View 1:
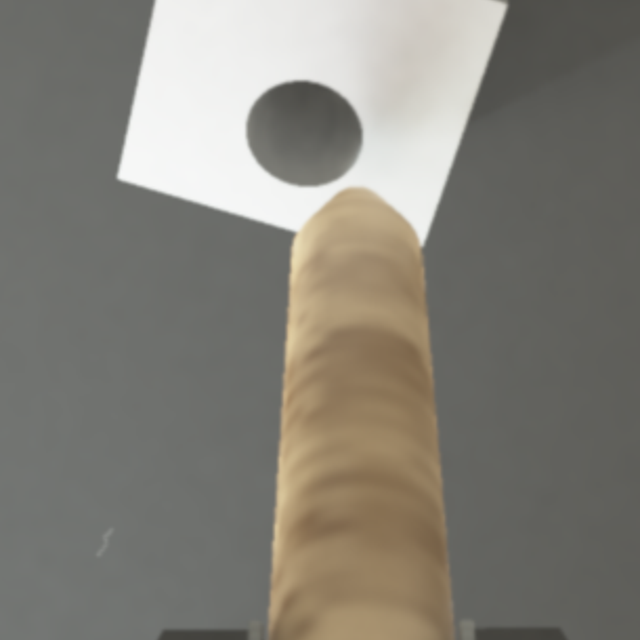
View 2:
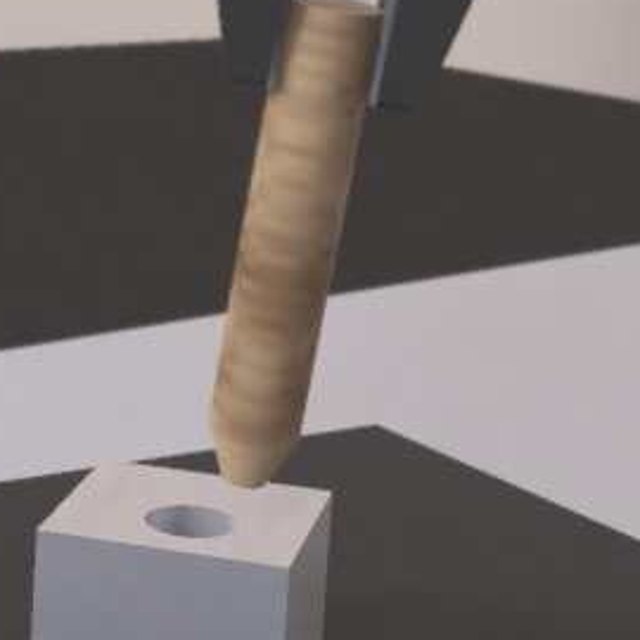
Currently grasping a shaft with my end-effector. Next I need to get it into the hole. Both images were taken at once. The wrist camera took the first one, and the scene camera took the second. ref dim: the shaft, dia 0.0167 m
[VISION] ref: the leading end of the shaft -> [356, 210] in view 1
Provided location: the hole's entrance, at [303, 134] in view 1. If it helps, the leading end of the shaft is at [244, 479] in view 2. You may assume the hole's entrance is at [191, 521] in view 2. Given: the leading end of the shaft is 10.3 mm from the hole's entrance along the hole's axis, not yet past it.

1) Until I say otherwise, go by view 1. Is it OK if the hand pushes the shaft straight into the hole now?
Not yet. Swing the shaft's tail end 7 degrees to the left and 3 degrees toward the viewer, pivoting on its tip. Shift the shaft 9.8 mm to the left and 3.7 mm toward the viewer. Then guide it straight in.
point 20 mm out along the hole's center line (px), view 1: [281, 204]
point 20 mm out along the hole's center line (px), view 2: [197, 414]
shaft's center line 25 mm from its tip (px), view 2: [269, 347]
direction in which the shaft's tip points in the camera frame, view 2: [-0.17, 0.97, 0.18]
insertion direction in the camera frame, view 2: [-0.05, 0.99, 0.10]
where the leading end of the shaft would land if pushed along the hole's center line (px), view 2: [240, 535]
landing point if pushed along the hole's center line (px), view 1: [364, 174]

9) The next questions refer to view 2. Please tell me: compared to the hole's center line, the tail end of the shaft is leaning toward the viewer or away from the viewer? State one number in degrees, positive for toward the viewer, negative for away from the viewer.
4

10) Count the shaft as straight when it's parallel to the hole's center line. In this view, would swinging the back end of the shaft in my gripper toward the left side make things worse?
No
